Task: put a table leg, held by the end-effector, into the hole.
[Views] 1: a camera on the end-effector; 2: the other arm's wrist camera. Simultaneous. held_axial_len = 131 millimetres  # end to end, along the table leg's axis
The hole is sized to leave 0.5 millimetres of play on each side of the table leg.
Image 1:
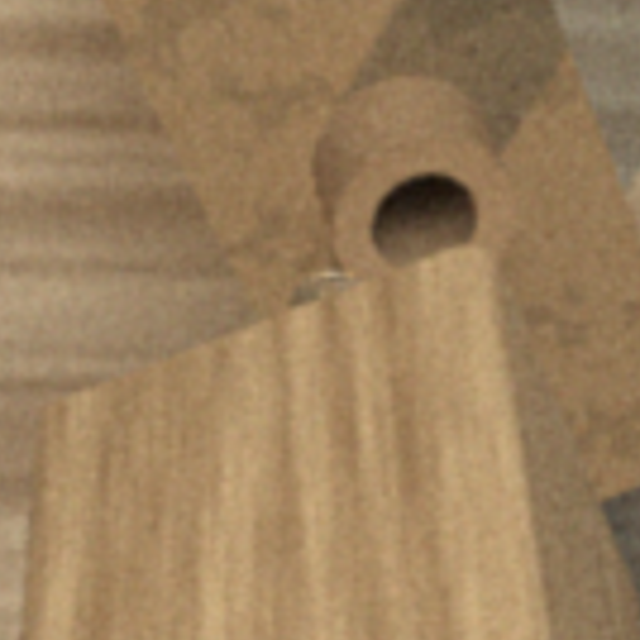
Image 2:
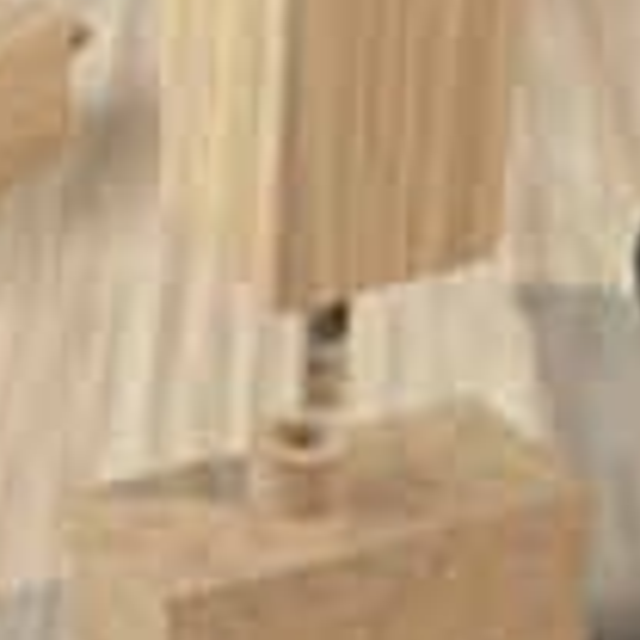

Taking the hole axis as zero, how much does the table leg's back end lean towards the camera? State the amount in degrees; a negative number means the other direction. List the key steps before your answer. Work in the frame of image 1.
If it were straight, the table leg would be seen about 32° from end-on
It's seen about 30° from end-on
Its back end leans 32 - 30 = 2° towards the camera, so its tip points away from the camera
=> +2

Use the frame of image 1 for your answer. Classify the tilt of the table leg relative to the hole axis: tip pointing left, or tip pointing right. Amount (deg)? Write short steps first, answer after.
Tip at (330,311)
30 mm back along its center line: (346,585)
If it were straight, that would be at (411,589)
The difference has a component of 60.3 px left
At about 18.04 px/mm, that's 60.3 / 18.04 = 3.3 mm
Its back end leans asin(3.3 / 30) = 6° that way, so its tip points right
=> 6° right

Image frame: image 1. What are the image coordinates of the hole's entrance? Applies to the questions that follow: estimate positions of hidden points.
(424,222)

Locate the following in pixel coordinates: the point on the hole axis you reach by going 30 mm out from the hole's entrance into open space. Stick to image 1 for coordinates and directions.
(514,480)

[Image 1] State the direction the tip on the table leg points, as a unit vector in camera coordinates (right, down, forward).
[0.03, -0.67, 0.74]

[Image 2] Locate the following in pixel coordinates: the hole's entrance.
(301,434)

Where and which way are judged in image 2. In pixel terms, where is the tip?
(319,401)

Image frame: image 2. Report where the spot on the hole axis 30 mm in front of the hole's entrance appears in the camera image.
(312,198)

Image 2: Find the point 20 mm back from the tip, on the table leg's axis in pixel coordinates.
(326,250)

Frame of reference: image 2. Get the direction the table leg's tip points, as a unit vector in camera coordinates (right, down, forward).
[0.01, 0.77, 0.64]

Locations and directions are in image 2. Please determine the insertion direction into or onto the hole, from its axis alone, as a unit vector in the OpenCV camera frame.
[0.00, 0.84, 0.54]

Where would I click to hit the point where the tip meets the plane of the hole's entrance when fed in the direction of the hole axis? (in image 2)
(316,466)

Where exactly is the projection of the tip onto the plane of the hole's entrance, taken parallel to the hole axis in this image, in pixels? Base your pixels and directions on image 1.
(311,243)

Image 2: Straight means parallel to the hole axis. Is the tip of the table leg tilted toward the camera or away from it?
away

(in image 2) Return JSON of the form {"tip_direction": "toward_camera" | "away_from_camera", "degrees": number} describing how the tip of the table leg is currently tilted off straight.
{"tip_direction": "away_from_camera", "degrees": 7}
